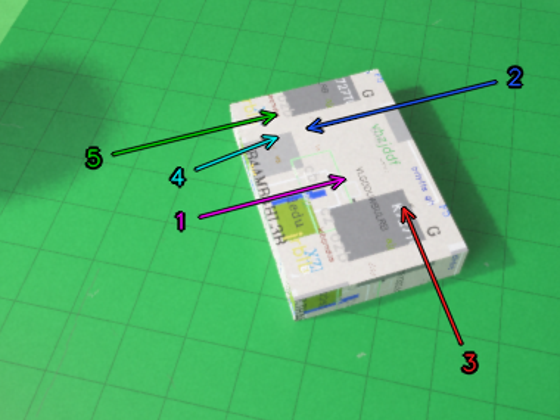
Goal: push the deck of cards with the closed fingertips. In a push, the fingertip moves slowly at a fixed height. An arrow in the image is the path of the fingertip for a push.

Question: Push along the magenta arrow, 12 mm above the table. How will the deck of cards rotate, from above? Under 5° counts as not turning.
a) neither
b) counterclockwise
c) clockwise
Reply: a
